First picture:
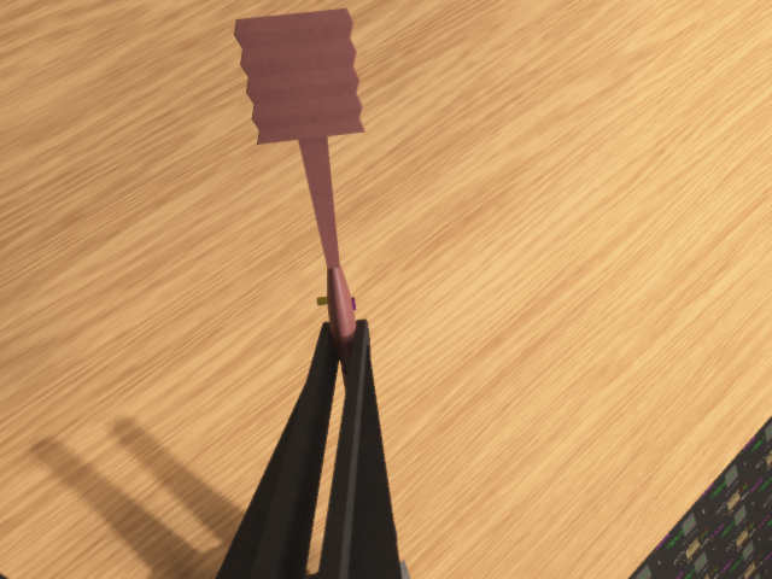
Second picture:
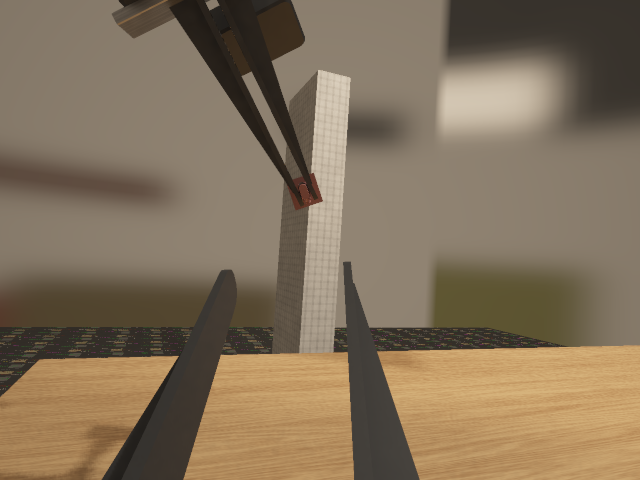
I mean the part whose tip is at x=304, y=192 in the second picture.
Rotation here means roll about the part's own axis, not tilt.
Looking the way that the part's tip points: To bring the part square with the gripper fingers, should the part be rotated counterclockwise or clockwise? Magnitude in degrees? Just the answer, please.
8° clockwise
